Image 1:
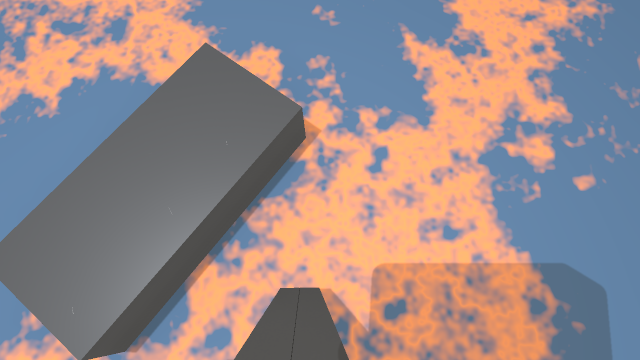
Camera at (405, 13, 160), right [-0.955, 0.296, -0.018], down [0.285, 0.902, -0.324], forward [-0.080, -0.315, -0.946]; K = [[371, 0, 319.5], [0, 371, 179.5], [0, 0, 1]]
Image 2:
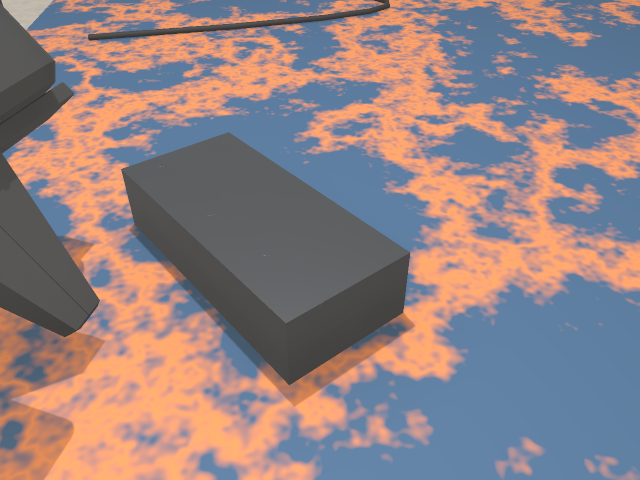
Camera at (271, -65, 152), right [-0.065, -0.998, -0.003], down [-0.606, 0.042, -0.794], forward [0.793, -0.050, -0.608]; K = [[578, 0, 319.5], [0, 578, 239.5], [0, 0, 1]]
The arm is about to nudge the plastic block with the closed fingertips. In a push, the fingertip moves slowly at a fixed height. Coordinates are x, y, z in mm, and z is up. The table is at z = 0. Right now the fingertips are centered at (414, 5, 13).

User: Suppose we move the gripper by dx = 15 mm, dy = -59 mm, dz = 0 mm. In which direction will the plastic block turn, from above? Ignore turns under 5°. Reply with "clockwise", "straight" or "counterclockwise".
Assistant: counterclockwise

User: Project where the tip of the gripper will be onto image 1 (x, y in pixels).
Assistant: (228, 166)

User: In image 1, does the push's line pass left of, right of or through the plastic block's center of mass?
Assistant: Right of it
